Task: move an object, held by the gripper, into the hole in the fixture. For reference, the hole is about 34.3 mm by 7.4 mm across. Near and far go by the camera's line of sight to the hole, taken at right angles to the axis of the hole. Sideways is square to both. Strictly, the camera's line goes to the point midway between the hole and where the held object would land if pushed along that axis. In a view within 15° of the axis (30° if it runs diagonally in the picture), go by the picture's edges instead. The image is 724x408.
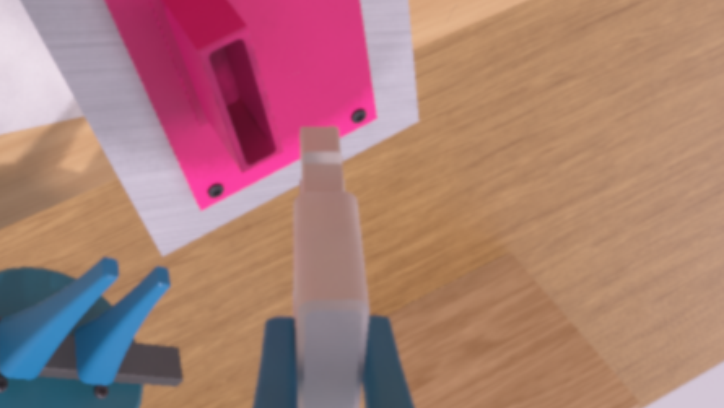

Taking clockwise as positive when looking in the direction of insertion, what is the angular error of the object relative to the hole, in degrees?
12.7°
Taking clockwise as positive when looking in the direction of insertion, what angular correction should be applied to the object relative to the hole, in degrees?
-12.7°
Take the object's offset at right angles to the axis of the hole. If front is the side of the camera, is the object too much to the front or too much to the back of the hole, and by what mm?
Too much to the back, 1.4 mm.
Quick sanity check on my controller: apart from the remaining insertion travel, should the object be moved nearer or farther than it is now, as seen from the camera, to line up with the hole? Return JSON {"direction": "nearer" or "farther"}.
{"direction": "nearer"}
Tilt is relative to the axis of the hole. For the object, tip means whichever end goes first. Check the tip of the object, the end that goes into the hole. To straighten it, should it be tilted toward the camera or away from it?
Toward the camera
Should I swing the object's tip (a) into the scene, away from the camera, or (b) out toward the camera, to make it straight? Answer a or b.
b
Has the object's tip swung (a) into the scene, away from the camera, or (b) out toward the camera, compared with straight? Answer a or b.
a
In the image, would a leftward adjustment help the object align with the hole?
Yes
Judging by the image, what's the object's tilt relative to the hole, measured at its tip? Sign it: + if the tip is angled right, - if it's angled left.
21.3°
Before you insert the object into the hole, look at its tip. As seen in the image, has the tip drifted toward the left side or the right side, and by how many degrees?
The right side, 21.3 degrees
